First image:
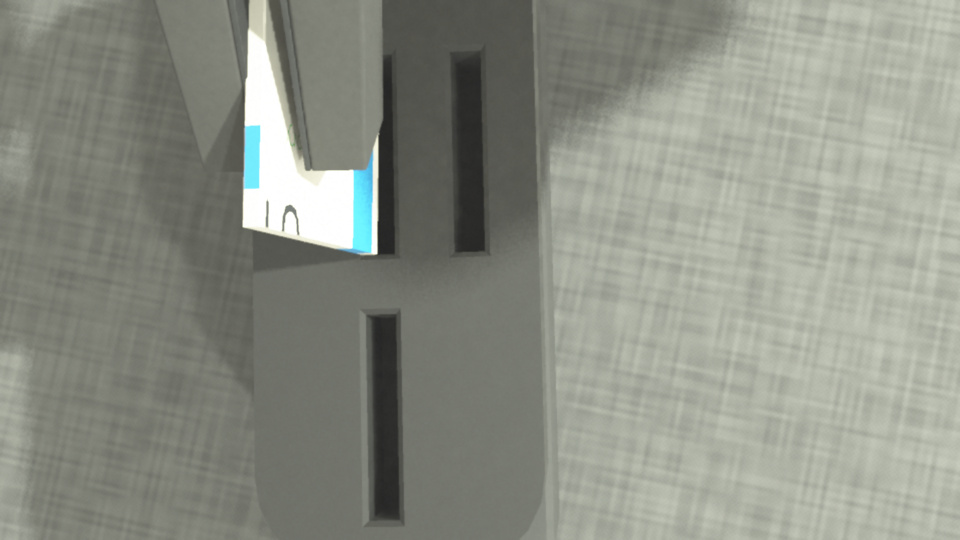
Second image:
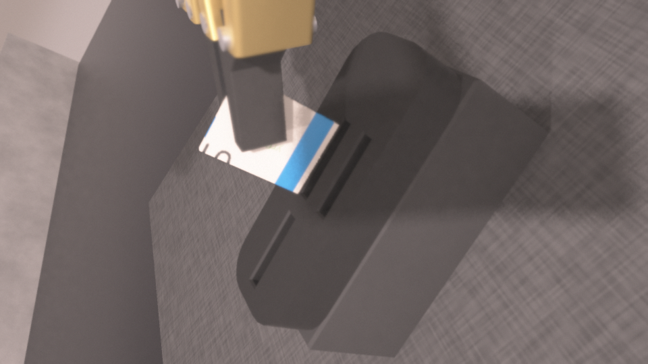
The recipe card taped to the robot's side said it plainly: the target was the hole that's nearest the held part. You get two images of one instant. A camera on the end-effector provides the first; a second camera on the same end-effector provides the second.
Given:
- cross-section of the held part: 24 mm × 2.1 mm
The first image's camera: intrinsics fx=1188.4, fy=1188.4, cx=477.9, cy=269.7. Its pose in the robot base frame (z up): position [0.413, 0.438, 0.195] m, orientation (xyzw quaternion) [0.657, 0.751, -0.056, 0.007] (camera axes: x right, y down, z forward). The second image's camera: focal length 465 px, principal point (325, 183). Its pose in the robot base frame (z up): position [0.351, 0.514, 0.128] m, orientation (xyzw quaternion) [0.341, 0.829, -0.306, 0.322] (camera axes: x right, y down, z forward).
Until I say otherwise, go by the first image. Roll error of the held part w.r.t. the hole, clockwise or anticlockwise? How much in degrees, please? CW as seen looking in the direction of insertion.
1.6° clockwise
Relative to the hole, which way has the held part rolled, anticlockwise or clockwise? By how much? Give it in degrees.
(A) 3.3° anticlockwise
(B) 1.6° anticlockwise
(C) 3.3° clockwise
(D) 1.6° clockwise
D
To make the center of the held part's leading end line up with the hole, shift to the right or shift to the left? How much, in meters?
0.0005 m right
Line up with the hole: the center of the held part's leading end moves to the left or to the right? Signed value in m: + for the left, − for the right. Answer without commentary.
-0.0005
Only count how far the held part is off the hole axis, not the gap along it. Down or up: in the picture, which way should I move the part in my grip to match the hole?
up
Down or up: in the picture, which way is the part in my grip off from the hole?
down
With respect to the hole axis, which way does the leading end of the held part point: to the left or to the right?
Right
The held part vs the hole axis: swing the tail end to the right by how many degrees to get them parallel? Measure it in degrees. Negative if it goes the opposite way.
11.3
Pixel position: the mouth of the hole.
(377, 153)
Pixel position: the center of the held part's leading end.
(370, 159)
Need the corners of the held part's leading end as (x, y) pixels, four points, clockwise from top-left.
(364, 66), (379, 65), (377, 254), (361, 254)
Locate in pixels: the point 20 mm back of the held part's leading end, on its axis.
(304, 129)
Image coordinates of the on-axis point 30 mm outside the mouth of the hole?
(327, 102)
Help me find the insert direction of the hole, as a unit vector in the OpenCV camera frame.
[0.08, 0.07, 0.99]
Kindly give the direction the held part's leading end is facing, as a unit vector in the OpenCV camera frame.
[0.28, 0.07, 0.96]
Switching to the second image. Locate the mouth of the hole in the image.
(324, 158)
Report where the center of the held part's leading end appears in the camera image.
(317, 159)
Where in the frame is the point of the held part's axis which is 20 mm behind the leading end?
(258, 130)
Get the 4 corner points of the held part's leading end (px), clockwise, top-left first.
(337, 123), (339, 125), (298, 193), (296, 190)
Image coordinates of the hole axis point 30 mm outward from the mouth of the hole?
(238, 121)
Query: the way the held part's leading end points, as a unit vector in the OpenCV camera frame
[0.81, 0.38, 0.44]
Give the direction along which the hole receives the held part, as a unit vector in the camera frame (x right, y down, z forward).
[0.74, 0.29, 0.61]
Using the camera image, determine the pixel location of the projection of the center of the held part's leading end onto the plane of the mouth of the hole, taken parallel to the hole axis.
(321, 161)
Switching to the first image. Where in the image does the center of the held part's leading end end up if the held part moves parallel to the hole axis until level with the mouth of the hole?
(373, 161)
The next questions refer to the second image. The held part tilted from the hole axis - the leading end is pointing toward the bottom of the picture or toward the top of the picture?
Down
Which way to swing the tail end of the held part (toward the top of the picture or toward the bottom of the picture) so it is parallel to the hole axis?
Down
